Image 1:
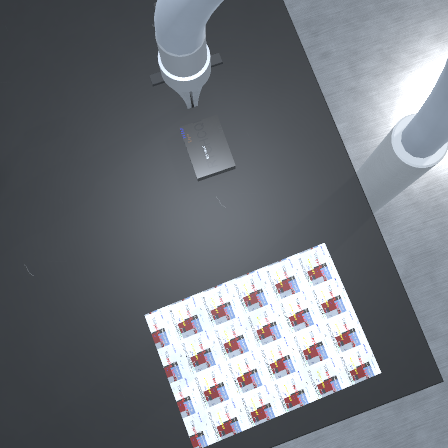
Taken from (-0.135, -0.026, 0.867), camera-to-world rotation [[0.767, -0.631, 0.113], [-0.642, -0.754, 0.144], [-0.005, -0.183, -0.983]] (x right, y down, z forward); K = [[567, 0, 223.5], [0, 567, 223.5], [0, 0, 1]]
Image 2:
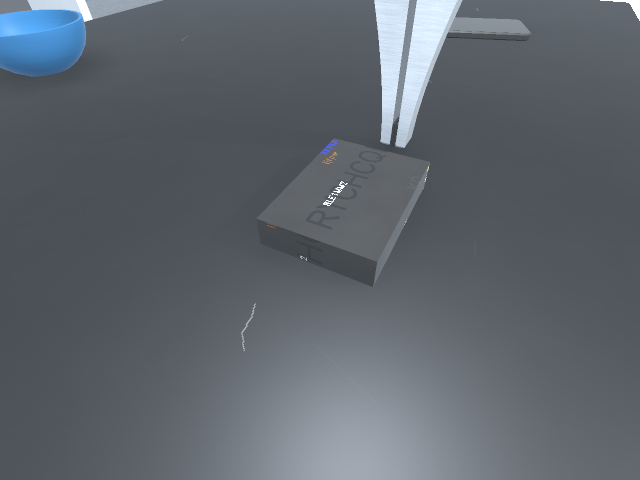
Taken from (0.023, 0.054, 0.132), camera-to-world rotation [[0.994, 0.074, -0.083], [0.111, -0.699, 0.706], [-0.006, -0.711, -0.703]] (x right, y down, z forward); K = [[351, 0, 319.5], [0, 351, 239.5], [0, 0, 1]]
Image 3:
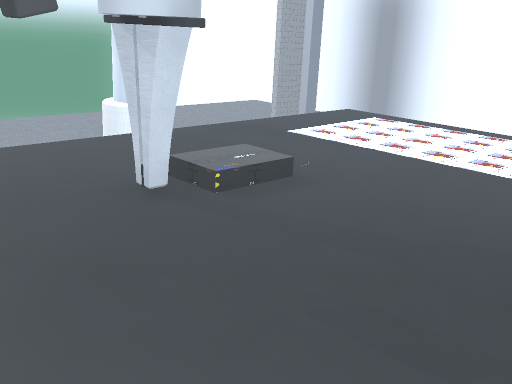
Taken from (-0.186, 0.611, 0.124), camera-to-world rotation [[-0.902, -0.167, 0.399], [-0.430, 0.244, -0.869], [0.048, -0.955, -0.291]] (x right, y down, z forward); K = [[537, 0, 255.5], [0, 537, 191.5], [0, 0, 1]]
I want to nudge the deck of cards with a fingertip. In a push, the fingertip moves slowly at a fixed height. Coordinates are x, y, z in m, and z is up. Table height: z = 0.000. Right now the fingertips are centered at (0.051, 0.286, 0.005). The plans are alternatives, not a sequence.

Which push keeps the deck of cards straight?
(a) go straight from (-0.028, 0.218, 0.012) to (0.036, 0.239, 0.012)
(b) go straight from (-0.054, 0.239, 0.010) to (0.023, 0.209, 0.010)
(b)

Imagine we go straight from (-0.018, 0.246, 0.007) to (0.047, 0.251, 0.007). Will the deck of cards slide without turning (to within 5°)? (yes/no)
no

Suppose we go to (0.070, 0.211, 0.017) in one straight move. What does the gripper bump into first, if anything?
The deck of cards

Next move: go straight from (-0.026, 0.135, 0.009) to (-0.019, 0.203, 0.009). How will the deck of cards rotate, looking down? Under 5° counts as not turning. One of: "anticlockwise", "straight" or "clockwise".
clockwise

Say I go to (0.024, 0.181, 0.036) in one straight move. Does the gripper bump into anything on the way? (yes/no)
yes

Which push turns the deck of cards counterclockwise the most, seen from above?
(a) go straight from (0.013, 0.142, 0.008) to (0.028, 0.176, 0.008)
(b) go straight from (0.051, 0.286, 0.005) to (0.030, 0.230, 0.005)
(a)

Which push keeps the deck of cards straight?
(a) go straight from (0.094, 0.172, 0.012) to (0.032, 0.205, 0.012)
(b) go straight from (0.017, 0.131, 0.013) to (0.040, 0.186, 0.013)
(a)
